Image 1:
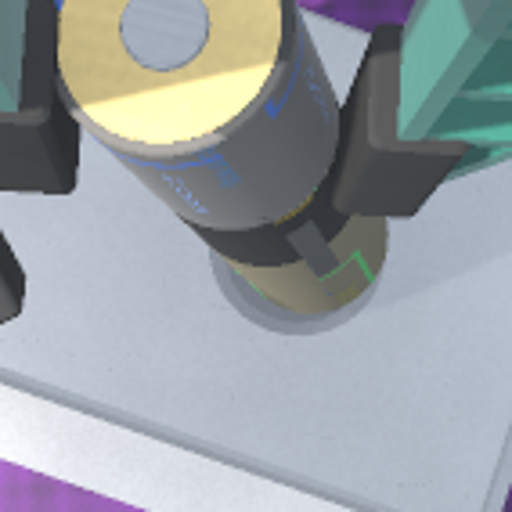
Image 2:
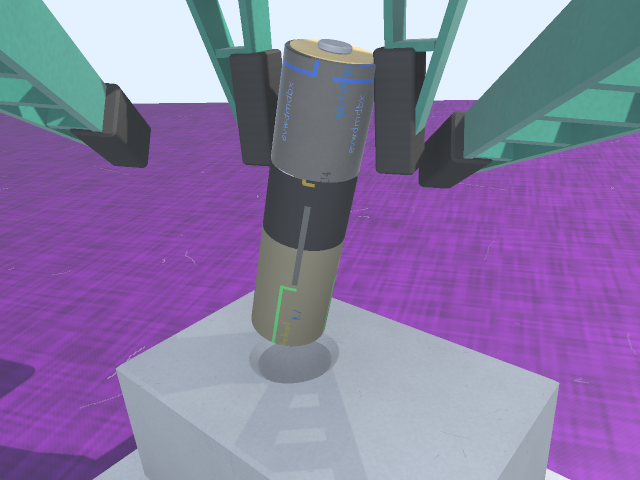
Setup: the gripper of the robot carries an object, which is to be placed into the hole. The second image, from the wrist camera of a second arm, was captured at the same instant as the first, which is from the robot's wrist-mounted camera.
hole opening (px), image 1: (298, 247)
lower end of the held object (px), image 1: (313, 239)
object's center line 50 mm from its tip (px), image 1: (216, 100)
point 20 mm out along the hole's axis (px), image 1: (313, 213)
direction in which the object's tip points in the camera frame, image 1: [0.18, 0.14, 0.97]
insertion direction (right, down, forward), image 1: [-0.08, 0.10, 0.99]
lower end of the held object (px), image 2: (288, 321)
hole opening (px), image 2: (294, 353)
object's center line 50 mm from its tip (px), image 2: (321, 128)
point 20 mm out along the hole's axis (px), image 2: (287, 284)
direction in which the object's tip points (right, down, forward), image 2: [-0.16, 0.84, 0.51]
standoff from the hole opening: 9.0 mm
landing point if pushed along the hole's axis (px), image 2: (291, 351)
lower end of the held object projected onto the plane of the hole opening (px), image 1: (306, 252)
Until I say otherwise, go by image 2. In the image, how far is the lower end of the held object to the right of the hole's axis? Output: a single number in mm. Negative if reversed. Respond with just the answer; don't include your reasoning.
-0.6
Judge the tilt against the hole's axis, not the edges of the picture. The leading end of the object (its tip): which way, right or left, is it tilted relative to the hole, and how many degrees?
Left, 12.0°
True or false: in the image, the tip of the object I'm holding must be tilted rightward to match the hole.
True
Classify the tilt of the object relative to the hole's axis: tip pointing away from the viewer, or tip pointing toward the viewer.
away
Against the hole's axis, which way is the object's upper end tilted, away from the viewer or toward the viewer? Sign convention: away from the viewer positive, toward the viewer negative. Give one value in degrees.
-8.8
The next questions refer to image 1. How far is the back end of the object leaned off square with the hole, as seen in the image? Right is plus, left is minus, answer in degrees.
-14.7°
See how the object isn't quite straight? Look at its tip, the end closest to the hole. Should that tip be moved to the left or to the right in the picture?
Left
